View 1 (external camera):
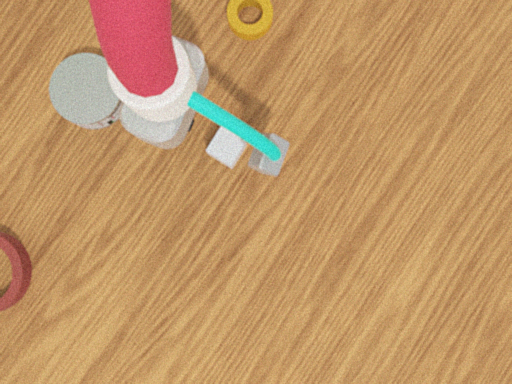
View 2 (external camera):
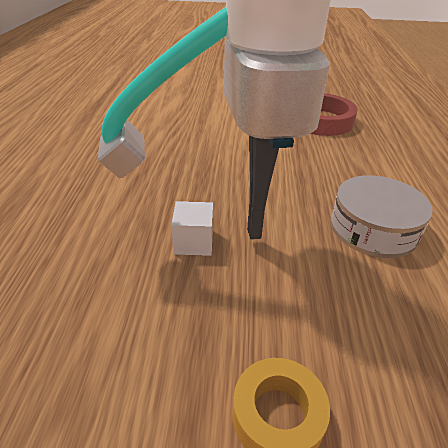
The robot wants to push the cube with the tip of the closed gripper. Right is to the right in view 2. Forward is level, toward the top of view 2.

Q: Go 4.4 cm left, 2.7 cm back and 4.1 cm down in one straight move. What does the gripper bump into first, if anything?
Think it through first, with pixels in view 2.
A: Path of the gripper's tip: [254, 233] to [204, 285]
Height above the table: 1.3 cm to -2.8 cm
After 2.2 cm, a finger hits the table at [231, 246].
Answer: The table
